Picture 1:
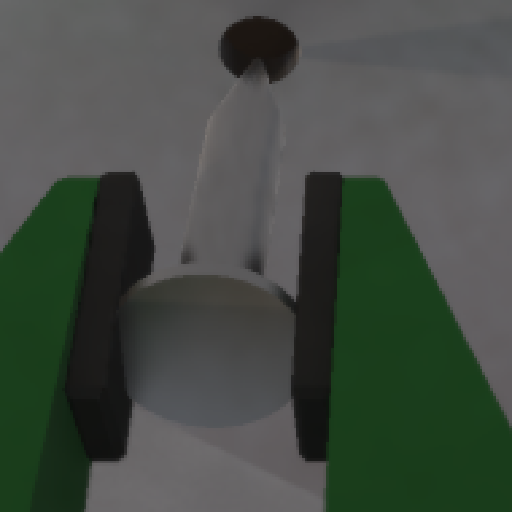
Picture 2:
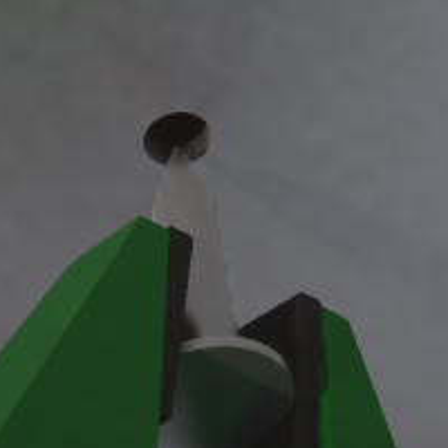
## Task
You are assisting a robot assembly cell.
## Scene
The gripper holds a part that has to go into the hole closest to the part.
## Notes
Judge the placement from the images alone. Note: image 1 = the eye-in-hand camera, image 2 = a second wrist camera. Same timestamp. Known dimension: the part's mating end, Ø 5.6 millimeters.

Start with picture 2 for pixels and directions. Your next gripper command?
It's lined up and straight, so slide it straight in.
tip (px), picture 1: [257, 62]
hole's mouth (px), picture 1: [259, 50]
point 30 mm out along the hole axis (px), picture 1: [211, 337]
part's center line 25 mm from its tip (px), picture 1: [217, 296]
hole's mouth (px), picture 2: [177, 139]
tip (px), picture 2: [177, 149]
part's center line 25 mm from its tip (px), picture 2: [204, 358]
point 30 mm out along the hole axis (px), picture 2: [212, 395]
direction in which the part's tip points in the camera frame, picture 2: [-0.21, -0.50, 0.84]
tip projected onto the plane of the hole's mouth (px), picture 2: [175, 141]
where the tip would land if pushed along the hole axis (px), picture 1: [259, 53]
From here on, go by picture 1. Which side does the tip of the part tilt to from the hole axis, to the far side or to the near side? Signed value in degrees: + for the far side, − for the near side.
0
